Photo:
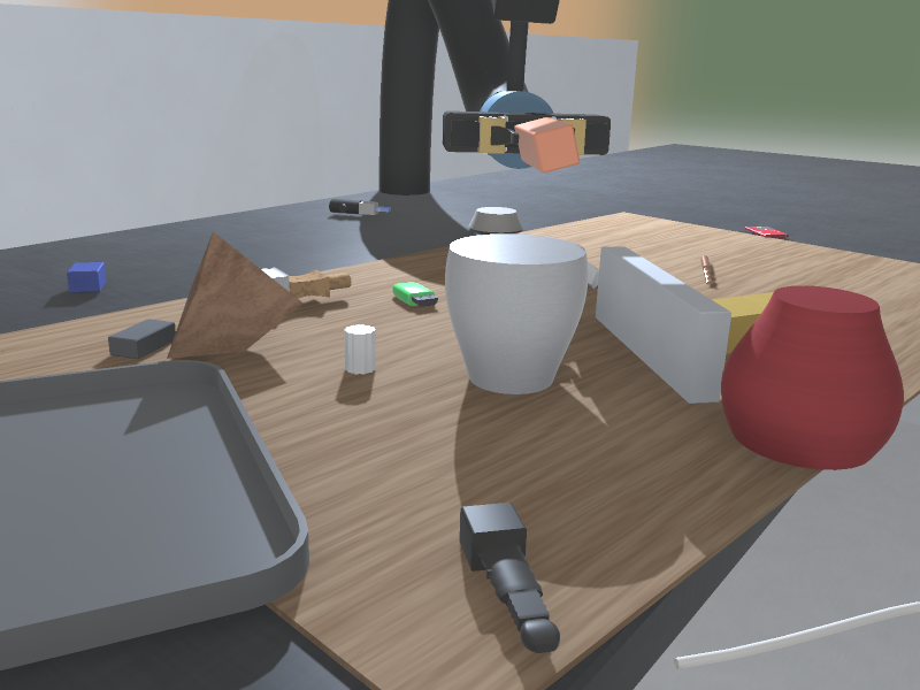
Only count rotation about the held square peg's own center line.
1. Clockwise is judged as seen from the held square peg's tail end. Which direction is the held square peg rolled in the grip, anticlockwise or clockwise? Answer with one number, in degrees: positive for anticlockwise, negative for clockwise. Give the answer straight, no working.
-15.4

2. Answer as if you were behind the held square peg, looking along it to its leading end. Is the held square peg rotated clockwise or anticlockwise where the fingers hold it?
Clockwise

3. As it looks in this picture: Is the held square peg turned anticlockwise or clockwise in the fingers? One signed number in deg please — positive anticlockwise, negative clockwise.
15.4

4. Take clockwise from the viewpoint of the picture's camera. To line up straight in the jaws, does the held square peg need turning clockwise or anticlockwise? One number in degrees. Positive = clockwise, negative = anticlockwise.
15.4
